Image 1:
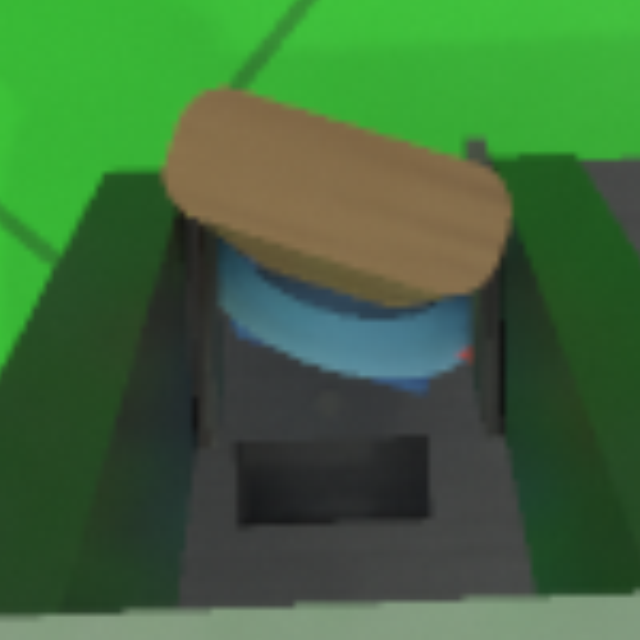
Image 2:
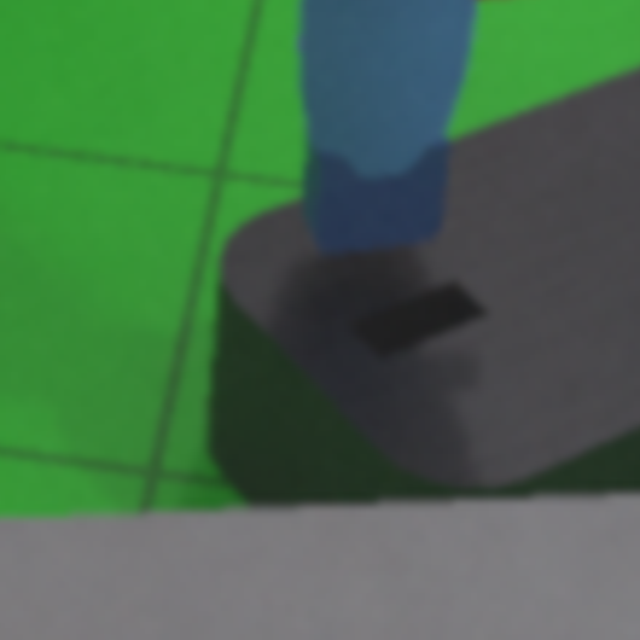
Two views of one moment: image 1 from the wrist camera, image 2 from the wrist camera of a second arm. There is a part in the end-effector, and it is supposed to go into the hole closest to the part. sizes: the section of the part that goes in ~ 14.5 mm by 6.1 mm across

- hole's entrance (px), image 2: (418, 319)
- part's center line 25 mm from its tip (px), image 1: (342, 294)
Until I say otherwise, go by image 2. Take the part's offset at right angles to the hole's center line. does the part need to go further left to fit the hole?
no
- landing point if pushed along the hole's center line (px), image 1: (344, 329)
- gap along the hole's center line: 3.0 mm
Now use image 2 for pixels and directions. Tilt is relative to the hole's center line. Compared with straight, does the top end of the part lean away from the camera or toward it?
away
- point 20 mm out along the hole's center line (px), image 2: (439, 178)
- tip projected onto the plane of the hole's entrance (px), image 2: (367, 254)
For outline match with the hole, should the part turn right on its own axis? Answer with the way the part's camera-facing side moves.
yes
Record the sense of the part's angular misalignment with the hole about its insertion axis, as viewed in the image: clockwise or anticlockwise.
clockwise
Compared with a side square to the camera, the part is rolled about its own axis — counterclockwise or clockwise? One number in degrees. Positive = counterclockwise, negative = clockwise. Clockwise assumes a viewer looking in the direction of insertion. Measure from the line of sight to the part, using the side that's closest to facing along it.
19
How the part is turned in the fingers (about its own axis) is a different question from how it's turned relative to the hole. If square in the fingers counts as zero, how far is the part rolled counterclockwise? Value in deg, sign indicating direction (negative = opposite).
-20
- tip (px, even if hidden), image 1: (343, 329)
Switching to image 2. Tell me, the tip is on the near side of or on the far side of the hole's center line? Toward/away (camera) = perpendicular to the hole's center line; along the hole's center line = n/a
far side
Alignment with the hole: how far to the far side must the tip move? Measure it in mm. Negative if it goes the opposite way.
-9.6
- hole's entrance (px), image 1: (332, 481)
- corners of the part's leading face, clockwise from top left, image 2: (309, 227), (416, 214), (430, 241), (322, 254)
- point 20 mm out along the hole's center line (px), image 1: (323, 496)
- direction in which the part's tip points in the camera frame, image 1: [0.01, 0.07, 1.00]
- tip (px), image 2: (370, 234)
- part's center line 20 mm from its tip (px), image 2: (382, 82)
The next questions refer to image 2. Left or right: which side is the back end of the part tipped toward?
Left
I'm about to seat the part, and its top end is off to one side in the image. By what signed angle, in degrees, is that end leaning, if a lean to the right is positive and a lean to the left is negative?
-2°
